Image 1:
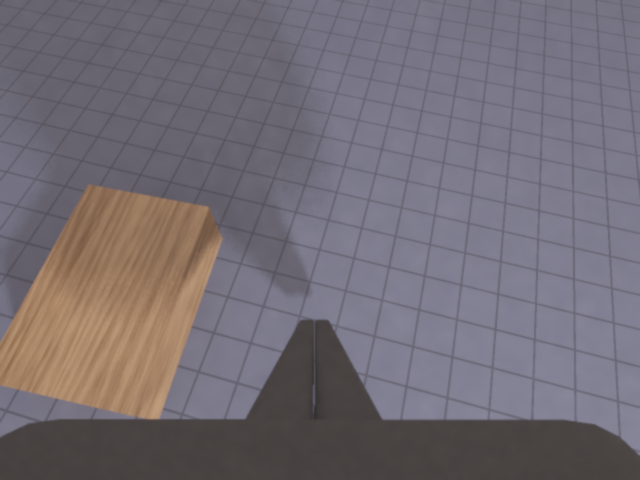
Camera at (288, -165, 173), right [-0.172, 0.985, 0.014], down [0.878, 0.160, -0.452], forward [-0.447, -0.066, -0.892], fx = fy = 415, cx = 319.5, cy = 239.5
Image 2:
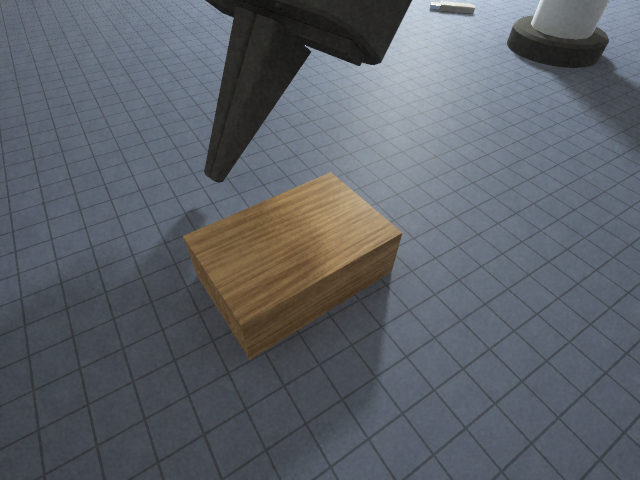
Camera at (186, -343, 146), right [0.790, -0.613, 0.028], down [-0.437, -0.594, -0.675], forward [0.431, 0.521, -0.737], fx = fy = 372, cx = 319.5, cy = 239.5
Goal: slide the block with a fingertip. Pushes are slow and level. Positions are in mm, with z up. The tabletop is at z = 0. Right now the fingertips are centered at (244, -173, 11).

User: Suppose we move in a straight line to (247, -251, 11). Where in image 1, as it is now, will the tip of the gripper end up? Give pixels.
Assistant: (122, 299)

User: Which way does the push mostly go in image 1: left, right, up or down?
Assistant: left

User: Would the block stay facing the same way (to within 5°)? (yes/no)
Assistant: yes
